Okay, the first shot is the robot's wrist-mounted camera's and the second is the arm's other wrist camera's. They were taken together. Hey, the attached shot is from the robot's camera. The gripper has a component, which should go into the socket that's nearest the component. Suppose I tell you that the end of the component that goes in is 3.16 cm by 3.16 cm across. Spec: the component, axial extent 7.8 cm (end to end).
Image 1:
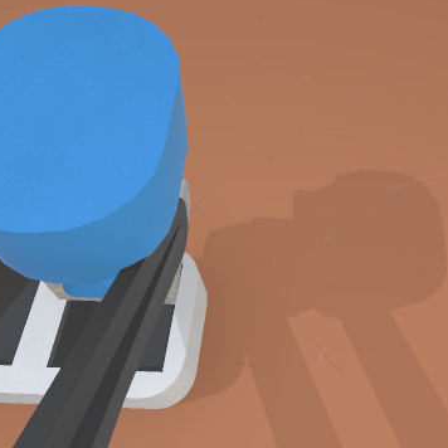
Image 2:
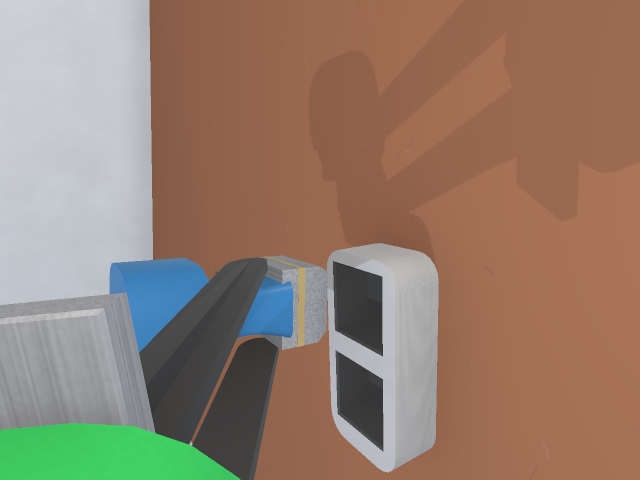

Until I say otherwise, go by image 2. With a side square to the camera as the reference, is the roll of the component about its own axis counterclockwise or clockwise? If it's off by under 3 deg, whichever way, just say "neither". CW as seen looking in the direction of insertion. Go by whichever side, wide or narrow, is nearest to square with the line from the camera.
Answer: clockwise
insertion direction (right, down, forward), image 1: [-0.06, 0.55, 0.83]
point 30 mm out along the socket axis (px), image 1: (89, 280)
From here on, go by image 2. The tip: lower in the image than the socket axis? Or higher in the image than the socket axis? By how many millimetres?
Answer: 9.8 mm higher
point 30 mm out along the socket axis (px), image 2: (297, 321)
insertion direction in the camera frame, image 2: [0.84, -0.13, 0.53]
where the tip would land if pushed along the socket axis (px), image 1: (144, 273)
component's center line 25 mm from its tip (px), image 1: (118, 222)
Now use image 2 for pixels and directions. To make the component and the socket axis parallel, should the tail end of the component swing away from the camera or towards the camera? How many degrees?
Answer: 2 deg away
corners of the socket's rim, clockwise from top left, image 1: (82, 260), (179, 265), (159, 368), (50, 363)
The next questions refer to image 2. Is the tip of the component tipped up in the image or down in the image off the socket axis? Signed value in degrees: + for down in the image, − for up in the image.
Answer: 4
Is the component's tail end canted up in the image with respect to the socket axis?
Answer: yes
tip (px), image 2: (311, 294)
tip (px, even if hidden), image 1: (133, 256)
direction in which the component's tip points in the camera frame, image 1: [-0.15, 0.54, 0.83]
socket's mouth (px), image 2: (356, 305)
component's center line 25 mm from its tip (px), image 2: (259, 301)
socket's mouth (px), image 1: (118, 311)
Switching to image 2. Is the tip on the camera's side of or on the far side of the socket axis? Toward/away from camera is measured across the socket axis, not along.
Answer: far side
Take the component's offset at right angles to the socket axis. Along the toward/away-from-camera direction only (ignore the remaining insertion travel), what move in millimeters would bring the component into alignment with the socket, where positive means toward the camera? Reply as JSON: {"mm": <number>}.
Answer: {"mm": 9.8}
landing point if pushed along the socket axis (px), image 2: (339, 287)
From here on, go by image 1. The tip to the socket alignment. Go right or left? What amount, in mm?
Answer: 5.6 mm left
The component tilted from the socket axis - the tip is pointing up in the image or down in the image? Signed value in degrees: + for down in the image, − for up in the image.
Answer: 0
